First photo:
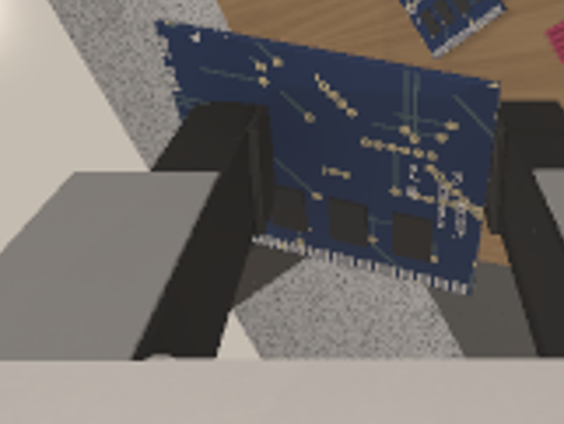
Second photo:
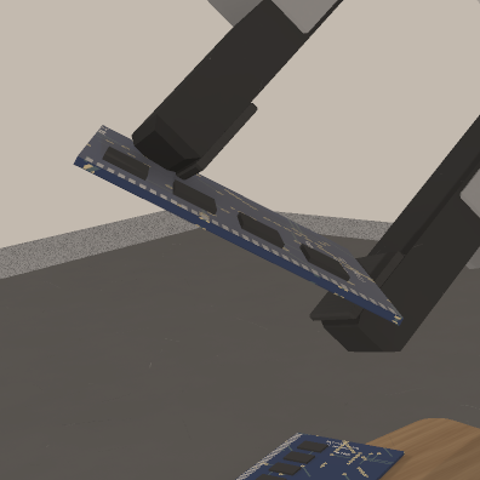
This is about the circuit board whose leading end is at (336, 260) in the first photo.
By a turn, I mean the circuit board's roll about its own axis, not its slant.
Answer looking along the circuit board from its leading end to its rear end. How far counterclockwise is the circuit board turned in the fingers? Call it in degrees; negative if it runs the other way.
17
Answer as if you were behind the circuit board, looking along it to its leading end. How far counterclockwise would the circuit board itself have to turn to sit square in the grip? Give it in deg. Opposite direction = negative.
17
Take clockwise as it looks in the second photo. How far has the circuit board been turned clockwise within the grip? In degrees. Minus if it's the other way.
-17
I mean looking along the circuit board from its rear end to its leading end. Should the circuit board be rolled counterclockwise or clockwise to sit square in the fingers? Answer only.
Counterclockwise
